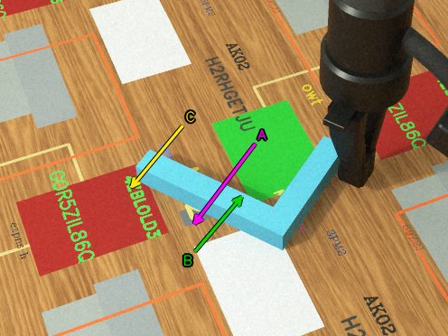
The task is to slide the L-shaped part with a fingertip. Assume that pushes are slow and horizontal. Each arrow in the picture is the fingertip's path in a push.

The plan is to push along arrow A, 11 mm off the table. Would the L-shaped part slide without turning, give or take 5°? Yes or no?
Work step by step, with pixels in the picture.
The push goes from (254, 144) to (194, 223).
In the picture, it goes mostly down.
The center of mass is at (251, 192).
The push's line passes left of the center of mass.
Pushing down, left of the center of mass, turns it counterclockwise.
Answer: No
